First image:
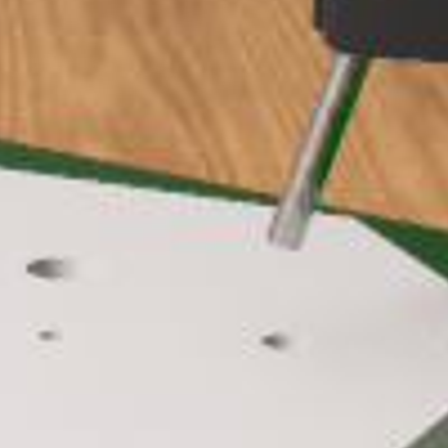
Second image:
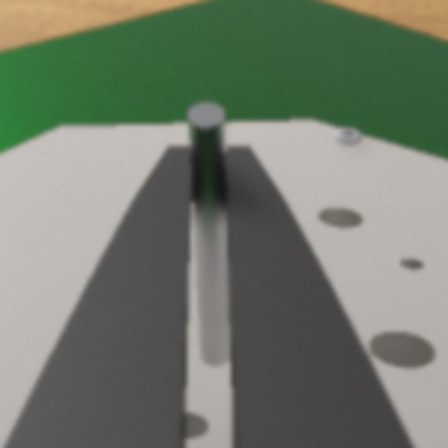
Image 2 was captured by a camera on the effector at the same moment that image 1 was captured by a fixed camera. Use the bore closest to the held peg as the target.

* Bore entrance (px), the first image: [286, 341]
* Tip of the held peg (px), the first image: [283, 242]
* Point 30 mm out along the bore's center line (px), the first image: [296, 98]
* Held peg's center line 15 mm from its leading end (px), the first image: [326, 128]
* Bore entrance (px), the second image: [186, 425]
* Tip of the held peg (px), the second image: [215, 353]
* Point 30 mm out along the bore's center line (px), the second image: [197, 230]
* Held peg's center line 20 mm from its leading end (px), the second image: [211, 249]
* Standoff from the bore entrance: 11.4 mm
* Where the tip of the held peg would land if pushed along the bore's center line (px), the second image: [211, 425]
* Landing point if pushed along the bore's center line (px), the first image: [279, 333]

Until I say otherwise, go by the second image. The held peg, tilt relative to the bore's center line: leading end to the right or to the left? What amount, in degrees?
4.2° right

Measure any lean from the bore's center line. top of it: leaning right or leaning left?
left

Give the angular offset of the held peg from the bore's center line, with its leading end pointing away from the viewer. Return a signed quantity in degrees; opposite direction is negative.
17.4

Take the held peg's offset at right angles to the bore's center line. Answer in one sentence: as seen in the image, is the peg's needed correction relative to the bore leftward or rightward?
Its needed correction is leftward.

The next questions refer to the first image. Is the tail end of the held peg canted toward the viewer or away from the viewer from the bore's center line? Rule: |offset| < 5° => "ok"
ok
